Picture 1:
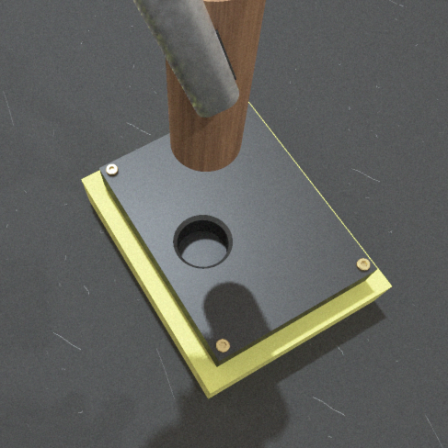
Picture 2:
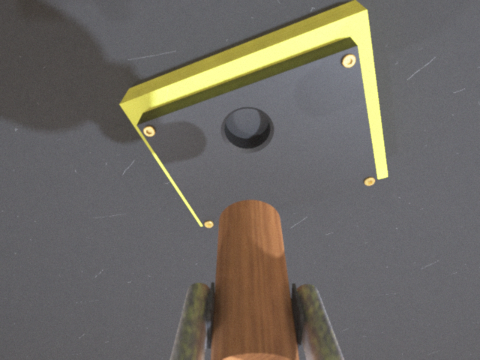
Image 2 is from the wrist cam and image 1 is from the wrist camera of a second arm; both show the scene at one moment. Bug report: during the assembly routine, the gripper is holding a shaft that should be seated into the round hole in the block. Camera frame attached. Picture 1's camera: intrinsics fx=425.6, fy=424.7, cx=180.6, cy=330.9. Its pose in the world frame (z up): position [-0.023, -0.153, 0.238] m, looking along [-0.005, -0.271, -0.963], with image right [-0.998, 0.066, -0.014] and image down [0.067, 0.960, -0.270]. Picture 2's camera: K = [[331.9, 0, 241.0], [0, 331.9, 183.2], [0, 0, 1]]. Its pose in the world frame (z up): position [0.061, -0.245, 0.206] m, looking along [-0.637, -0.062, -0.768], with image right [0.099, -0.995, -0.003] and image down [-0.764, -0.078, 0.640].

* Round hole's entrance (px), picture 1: (202, 241)
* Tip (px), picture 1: (205, 141)
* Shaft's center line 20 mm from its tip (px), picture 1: (208, 95)
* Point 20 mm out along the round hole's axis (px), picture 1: (204, 221)
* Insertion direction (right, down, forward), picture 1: [0.01, 0.27, 0.96]
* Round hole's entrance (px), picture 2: (247, 131)
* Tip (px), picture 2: (249, 222)
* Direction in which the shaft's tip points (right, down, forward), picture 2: [-0.01, -0.64, 0.77]
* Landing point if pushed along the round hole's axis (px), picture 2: (247, 128)
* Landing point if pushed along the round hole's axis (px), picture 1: (199, 241)
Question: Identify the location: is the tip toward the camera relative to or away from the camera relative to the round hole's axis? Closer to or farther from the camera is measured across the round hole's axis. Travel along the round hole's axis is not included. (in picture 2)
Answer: Toward
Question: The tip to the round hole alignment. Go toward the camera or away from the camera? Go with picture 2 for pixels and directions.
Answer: Away
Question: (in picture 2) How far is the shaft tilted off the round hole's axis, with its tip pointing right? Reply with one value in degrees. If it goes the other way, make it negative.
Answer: -1
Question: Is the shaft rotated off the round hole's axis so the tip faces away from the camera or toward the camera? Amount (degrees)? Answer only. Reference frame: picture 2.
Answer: 0°
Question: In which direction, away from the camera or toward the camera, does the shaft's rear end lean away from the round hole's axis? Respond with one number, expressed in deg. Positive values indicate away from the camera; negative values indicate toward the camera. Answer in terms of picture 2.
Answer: 0
